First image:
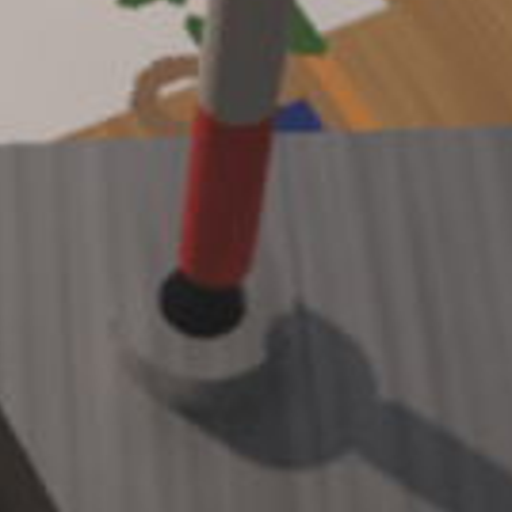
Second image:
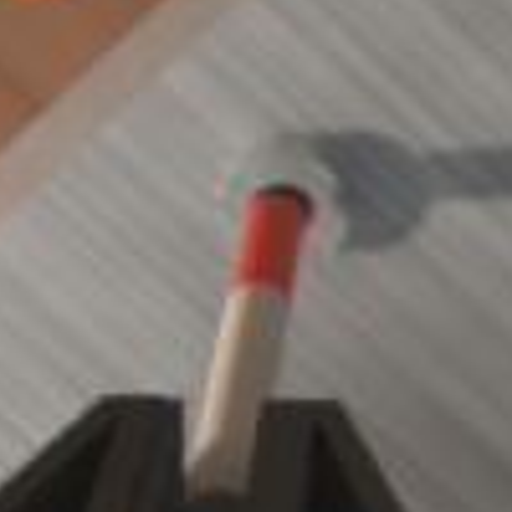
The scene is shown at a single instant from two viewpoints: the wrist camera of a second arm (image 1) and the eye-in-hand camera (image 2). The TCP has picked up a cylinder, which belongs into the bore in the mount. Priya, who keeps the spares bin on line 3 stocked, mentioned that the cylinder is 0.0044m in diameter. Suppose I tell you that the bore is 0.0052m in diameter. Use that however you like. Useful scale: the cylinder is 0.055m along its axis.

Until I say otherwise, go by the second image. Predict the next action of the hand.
Swing the cylinder's back end 2 degrees away from the camera, pivoting on its leading end. Shift the cylinder 1.1 mm away from the camera. Then push it straight in.
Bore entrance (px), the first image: [203, 300]
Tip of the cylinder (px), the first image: [215, 255]
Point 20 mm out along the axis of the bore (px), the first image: [220, 97]
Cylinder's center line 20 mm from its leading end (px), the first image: [245, 37]
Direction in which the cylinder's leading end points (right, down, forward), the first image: [-0.05, 0.67, 0.74]
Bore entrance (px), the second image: [282, 213]
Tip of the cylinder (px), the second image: [275, 219]
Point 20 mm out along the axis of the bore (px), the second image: [258, 342]
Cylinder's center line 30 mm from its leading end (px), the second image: [237, 416]
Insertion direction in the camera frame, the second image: [0.01, -0.35, 0.94]
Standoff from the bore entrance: 3.3 mm
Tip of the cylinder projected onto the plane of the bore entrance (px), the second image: [279, 200]
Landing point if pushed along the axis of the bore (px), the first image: [212, 285]
